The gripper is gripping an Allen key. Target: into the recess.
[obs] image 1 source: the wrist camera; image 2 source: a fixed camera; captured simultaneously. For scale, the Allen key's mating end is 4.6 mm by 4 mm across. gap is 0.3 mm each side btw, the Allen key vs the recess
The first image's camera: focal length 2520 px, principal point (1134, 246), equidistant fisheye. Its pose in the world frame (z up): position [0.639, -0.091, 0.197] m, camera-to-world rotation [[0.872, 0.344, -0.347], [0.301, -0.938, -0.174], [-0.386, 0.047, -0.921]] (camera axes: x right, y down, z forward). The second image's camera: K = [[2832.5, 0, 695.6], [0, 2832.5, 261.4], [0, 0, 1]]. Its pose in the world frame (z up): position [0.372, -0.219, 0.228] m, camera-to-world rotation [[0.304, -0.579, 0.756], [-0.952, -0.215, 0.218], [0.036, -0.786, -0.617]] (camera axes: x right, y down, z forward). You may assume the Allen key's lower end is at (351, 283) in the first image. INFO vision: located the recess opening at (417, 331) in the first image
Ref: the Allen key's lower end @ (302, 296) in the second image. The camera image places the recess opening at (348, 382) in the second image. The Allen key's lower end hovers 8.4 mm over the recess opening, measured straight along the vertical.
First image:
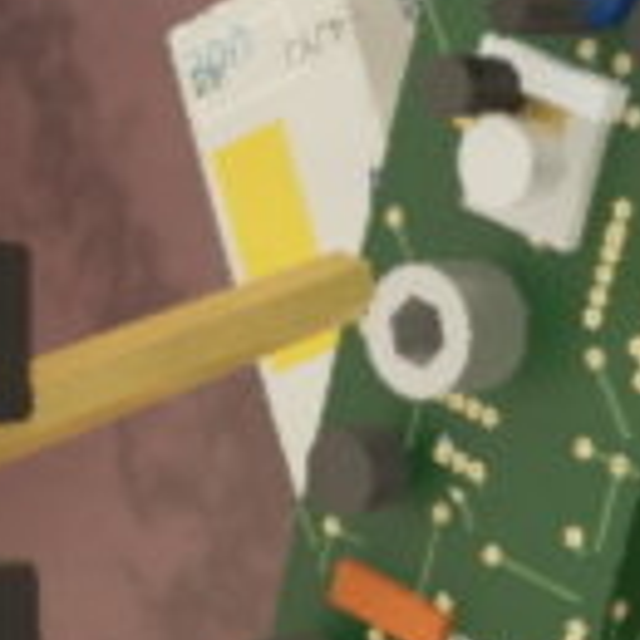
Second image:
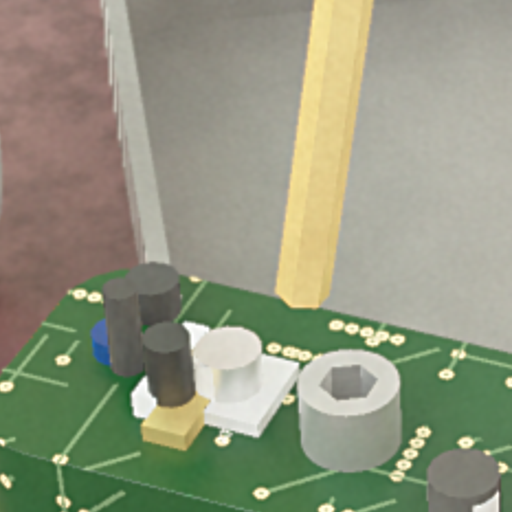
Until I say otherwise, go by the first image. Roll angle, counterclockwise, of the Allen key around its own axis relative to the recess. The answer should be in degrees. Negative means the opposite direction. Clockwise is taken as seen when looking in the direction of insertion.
-2
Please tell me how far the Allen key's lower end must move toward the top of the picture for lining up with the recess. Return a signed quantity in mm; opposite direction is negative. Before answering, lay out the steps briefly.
Tip at (351, 283), recess at (417, 331)
Gap along the axis ≈ 8.4 mm
Pushed straight in, it lands at (433, 275)
Its miss has a component of 53.7 px toward the top of the picture
Scale that way ≈ 15.17 px/mm
Offset = 53.7 / 15.17 = 3.5 mm
Answer: -3.5
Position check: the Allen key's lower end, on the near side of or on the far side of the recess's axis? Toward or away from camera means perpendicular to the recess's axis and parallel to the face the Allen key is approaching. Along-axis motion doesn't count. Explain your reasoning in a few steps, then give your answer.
The first image: tip at (351, 283), recess at (417, 331)
The second image: tip at (302, 296), recess at (348, 382)
Let g be the gap along the axis, d the offset away from the first image's camera, and s the offset downward in the first image
s ≈ -3.5 mm
In the first image it looks 3.8 mm out along the axis: 0.63 g + 0.77 d + 0.01 s = 3.8
In the second image it looks 7.6 mm out along the axis: 0.76 g - 0.65 d = 7.6
Solving: g = 8.4 mm, d = -1.9 mm
Answer: near side
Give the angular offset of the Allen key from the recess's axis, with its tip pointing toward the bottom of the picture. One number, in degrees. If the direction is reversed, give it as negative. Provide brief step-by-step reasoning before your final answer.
Tip at (351, 283)
20 mm back along its center line: (151, 360)
If it were straight, that would be at (128, 304)
The difference has a component of 58.0 px toward the bottom of the picture
At about 17.67 px/mm, that's 58.0 / 17.67 = 3.3 mm
Its back end leans asin(3.3 / 20) = 9° that way, so its tip points toward the top of the picture
Answer: -9
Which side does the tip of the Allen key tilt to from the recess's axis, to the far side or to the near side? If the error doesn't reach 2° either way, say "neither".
far side
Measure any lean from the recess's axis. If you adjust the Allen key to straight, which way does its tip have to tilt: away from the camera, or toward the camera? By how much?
Toward the camera, 3 degrees
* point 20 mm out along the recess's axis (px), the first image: (211, 356)
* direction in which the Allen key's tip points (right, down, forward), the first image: [0.31, -0.20, 0.93]
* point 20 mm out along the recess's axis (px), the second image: (339, 198)
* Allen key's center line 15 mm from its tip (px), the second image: (323, 149)
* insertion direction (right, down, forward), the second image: [-0.04, 0.79, 0.62]
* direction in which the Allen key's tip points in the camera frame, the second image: [-0.19, 0.82, 0.54]
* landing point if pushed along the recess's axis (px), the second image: (306, 370)
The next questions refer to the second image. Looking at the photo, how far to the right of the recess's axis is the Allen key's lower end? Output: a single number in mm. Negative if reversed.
-3.5
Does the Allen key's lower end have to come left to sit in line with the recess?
no
